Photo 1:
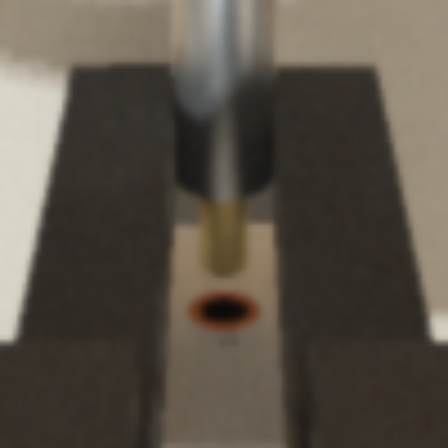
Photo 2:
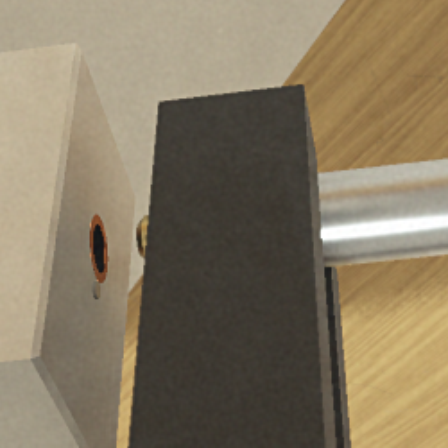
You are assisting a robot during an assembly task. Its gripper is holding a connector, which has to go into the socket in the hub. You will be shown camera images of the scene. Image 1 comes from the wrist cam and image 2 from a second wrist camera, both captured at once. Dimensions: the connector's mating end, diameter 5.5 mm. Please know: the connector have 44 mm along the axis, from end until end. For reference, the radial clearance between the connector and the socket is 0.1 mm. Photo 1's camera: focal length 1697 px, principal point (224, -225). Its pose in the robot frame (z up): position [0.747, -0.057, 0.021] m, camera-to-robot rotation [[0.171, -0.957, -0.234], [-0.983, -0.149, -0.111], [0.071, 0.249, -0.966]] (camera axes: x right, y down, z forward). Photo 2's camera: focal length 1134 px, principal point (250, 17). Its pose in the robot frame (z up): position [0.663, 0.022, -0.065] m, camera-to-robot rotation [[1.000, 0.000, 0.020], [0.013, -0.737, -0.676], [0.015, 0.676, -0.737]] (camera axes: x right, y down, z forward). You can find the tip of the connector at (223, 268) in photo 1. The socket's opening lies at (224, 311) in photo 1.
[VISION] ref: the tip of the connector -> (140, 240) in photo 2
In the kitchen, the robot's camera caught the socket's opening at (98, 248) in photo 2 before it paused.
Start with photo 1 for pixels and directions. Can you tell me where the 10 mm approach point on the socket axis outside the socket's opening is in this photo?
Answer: (224, 228)

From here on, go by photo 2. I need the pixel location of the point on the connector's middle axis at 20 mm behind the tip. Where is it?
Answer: (310, 221)

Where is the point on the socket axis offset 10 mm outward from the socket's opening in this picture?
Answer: (183, 239)

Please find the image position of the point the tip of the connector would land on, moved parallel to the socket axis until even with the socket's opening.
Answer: (99, 244)

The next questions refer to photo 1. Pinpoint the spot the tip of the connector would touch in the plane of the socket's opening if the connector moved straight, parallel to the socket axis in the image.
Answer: (223, 307)

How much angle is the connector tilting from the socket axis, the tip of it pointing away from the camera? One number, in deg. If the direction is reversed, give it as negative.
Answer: 0

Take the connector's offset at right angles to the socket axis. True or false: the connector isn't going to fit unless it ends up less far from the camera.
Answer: True

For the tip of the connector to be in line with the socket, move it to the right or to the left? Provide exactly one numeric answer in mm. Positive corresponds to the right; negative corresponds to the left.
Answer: 0.0
